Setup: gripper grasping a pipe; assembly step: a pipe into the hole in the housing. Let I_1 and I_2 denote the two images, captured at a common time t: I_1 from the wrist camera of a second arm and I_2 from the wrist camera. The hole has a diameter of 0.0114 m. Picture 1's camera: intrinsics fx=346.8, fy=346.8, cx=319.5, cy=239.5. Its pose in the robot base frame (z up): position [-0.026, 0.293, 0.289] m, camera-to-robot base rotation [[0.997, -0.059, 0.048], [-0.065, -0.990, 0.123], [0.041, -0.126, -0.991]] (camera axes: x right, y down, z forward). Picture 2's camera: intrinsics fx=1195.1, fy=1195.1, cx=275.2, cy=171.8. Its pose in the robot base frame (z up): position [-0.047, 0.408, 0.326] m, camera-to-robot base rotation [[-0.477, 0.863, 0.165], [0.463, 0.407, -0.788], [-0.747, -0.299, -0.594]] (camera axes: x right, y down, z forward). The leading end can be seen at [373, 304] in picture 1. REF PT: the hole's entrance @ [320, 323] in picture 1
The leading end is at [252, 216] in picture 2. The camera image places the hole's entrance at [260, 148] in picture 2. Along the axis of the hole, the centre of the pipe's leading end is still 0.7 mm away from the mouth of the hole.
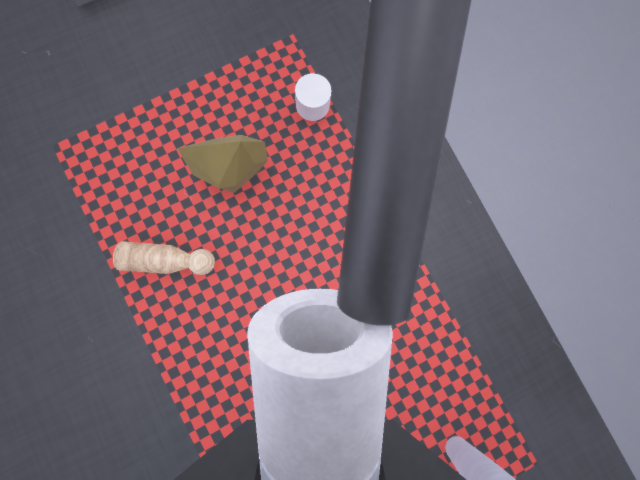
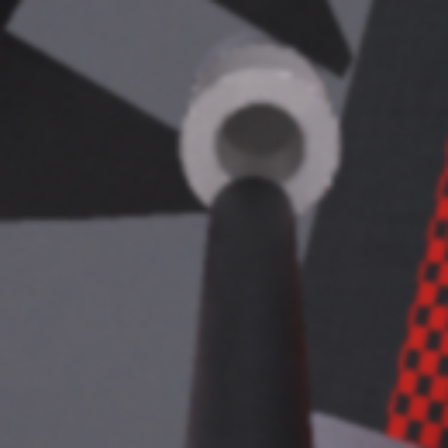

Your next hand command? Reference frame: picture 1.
Swing the pipe's rear end 4.6° to the left and 3.1° toward the viewer, pivoting on its leading end. Move the pipe 8 mm to the left and 4 mm toward the viewer. Then slide it straight in.
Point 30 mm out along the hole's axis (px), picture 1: [320, 90]
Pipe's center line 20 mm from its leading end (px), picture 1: [393, 170]
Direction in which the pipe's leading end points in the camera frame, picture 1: [-0.08, 0.94, 0.33]
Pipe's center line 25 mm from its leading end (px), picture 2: [251, 302]
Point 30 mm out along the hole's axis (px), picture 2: [263, 213]
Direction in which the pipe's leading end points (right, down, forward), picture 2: [-0.01, -0.33, 0.94]
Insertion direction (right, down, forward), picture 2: [-0.02, -0.24, 0.97]
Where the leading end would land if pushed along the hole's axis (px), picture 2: [251, 214]
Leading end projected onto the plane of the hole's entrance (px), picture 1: [372, 308]
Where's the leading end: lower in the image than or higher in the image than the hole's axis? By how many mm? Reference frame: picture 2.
Lower, 9 mm
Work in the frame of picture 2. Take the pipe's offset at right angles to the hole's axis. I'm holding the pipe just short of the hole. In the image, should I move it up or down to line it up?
up
